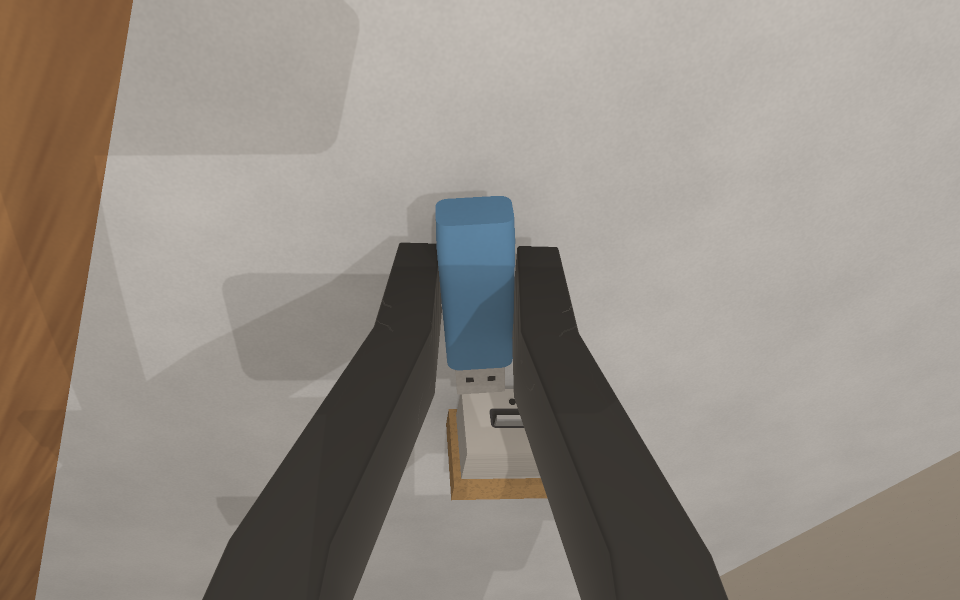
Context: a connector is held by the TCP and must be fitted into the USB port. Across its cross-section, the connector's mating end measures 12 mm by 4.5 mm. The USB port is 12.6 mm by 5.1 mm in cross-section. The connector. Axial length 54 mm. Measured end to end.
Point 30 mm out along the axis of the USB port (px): [536, 347]
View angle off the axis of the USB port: 36°
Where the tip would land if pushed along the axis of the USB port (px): [472, 423]
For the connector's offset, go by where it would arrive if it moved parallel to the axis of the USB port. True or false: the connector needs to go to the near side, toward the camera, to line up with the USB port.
False
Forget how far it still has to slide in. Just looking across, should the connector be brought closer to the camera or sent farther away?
farther away
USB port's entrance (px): [514, 418]
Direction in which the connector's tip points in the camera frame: [0.03, 0.72, 0.69]
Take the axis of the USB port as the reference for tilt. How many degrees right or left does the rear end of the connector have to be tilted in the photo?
9° right.
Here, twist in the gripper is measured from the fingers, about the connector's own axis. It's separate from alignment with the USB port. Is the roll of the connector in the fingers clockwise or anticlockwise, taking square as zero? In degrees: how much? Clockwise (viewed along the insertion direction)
5° anticlockwise
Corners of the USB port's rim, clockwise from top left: [491, 410], [535, 410], [538, 425], [493, 425]
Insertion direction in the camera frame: [-0.13, 0.70, 0.70]
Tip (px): [480, 386]
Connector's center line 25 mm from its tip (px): [478, 316]
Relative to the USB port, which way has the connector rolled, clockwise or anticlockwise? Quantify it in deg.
2° clockwise
